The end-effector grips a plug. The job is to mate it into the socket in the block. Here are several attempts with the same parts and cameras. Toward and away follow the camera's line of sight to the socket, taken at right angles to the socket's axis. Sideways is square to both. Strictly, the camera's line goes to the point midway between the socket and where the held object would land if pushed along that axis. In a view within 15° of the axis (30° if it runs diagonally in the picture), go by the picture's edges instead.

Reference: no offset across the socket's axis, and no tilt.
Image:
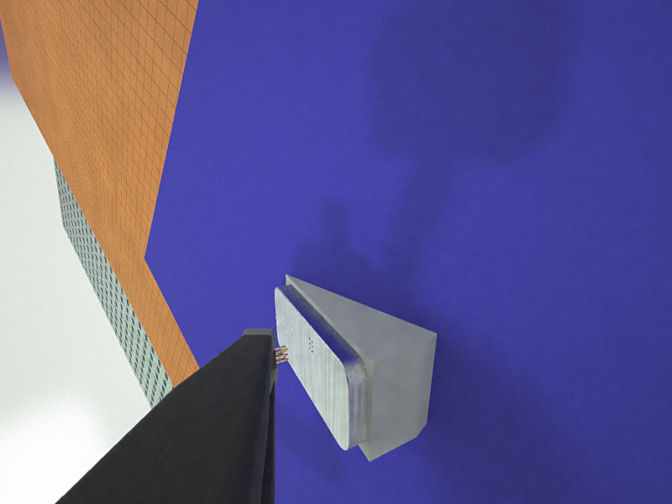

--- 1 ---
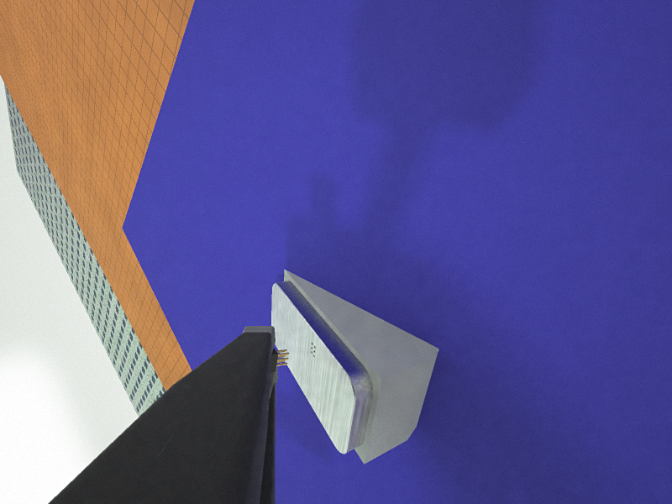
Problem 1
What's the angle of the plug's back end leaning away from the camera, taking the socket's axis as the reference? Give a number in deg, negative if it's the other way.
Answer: -6.4
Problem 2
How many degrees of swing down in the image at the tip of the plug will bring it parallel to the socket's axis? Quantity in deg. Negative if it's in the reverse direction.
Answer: -7.1
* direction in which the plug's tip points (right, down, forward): [0.83, 0.03, 0.55]
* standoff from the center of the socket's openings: 1.25 cm

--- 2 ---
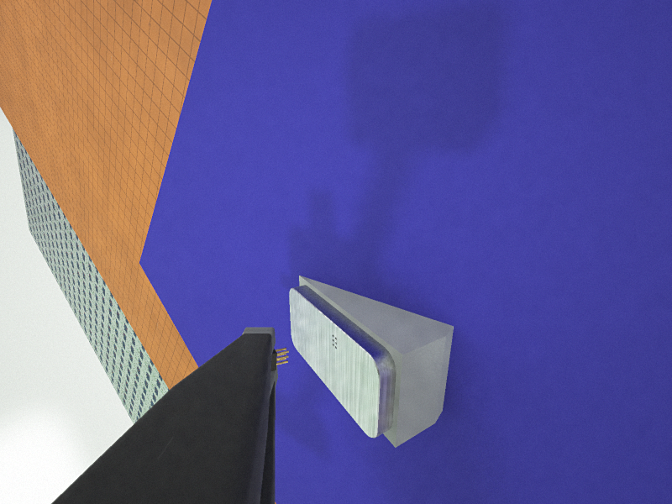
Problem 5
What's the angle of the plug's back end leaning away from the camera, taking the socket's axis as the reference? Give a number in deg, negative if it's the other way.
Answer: -2.7
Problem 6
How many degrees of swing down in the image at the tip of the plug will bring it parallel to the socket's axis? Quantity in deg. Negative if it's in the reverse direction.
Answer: -6.2
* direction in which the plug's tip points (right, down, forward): [0.86, -0.05, 0.50]
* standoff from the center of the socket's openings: 2.49 cm

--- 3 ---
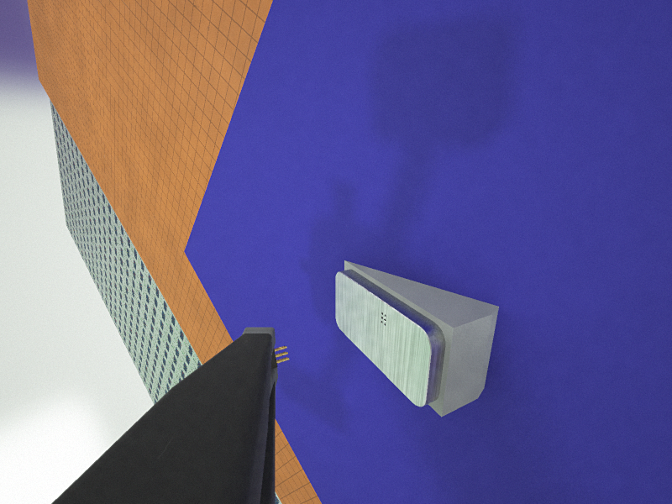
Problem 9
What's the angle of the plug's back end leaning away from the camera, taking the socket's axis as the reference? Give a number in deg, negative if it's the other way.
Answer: 0.0
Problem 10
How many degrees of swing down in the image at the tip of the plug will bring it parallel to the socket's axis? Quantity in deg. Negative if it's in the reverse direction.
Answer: 0.0
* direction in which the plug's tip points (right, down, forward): [0.88, -0.15, 0.44]
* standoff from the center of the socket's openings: 5.45 cm

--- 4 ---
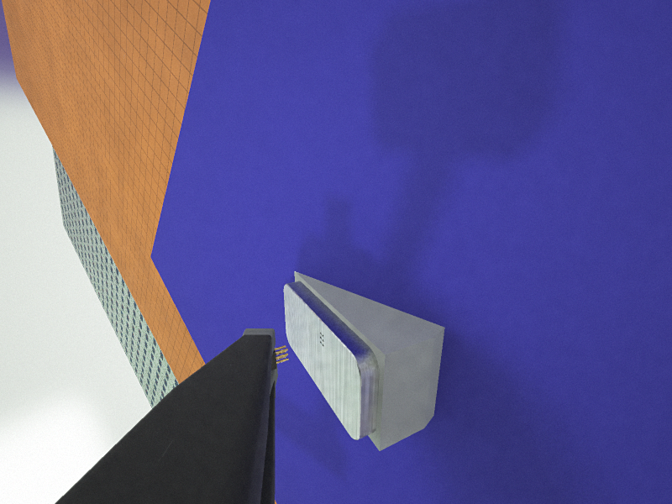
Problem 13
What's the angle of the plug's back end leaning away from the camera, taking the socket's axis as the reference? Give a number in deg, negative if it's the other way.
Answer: 0.0
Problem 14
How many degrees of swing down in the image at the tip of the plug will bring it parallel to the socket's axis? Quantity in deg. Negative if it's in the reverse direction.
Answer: 0.0
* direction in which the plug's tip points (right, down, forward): [0.88, -0.15, 0.44]
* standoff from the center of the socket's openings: 1.82 cm

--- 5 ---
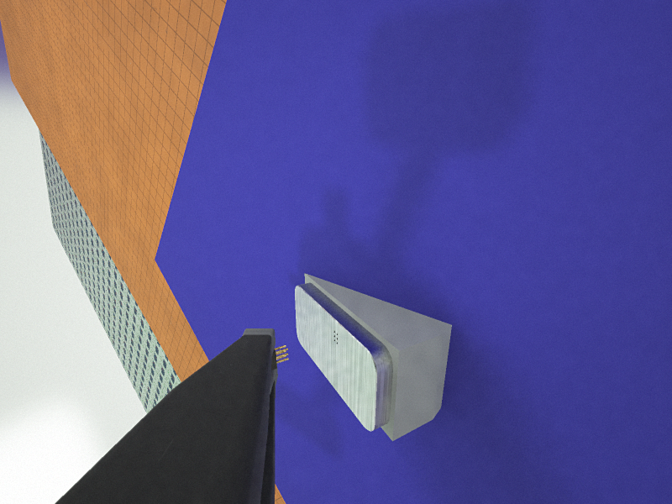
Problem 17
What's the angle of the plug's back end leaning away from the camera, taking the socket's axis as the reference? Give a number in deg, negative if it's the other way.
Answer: 0.0
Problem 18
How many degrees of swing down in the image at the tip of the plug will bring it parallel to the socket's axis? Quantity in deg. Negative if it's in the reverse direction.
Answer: 0.0
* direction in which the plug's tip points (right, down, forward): [0.87, -0.16, 0.46]
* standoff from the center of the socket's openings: 2.81 cm

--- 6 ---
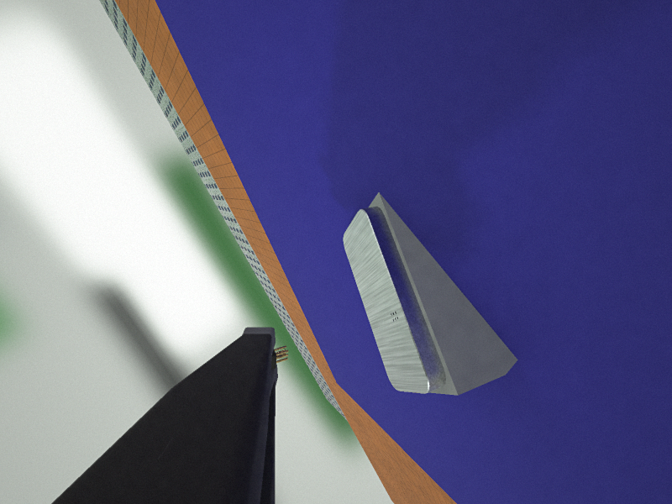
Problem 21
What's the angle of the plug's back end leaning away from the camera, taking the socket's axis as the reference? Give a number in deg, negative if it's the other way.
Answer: -8.4
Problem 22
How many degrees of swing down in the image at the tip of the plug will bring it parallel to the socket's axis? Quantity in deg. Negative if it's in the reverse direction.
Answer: -0.6
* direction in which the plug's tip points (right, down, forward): [0.88, -0.15, 0.44]
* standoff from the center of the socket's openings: 5.00 cm

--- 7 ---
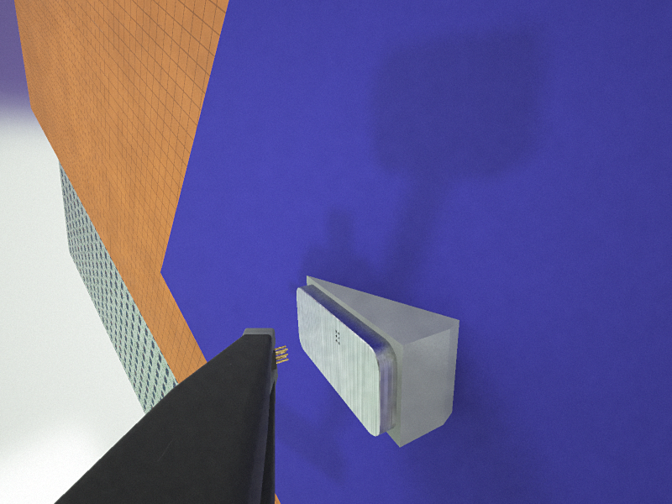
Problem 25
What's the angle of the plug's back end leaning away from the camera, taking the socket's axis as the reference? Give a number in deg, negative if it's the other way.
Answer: -0.1
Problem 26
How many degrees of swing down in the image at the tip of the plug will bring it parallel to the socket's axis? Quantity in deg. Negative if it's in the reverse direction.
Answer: -0.2
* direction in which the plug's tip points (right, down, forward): [0.88, -0.14, 0.45]
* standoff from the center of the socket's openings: 2.57 cm
